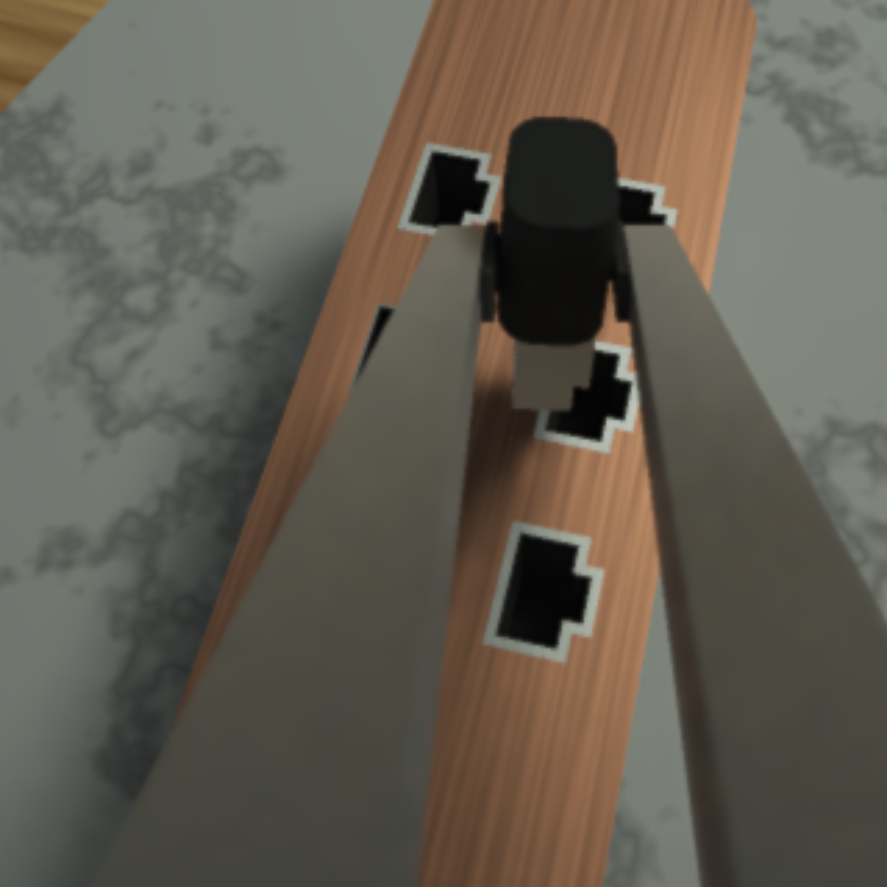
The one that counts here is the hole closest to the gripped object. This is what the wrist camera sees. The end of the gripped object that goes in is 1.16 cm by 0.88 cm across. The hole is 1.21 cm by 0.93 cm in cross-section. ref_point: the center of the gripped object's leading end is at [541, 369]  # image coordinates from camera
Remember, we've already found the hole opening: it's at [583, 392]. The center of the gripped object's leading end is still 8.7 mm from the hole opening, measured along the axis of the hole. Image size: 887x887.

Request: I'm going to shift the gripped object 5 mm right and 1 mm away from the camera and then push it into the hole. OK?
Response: Not yet. Swing the gripped object's top 4° left and 10° towards the camera, pivoting on its tip. Roll it 13° clockwise, as seen from its top. Then make that move, and guide it straight in.
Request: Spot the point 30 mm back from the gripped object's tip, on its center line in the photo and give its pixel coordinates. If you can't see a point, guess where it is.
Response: [560, 197]
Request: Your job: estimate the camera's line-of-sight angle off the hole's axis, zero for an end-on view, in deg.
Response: 25°
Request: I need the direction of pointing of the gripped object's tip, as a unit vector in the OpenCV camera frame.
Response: [-0.07, 0.68, 0.73]
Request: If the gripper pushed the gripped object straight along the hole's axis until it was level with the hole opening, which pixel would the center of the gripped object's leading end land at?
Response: [541, 400]
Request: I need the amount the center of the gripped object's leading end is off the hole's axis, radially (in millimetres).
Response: 5 mm
